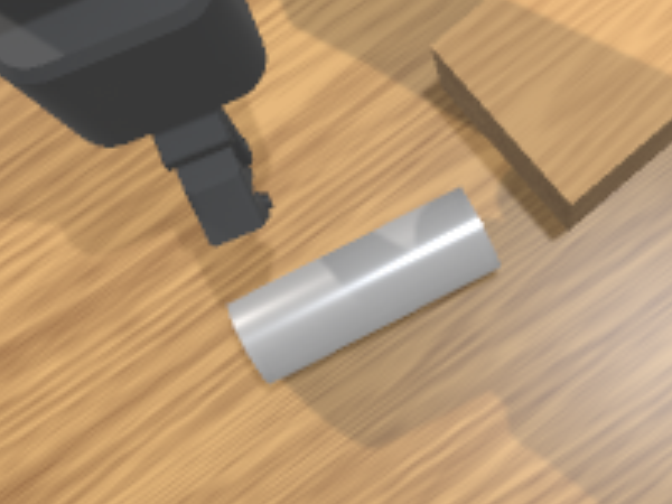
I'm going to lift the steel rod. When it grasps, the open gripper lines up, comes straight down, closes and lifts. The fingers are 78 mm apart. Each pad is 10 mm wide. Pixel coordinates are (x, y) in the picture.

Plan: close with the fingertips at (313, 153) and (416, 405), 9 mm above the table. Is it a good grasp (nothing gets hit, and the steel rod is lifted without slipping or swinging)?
Yes
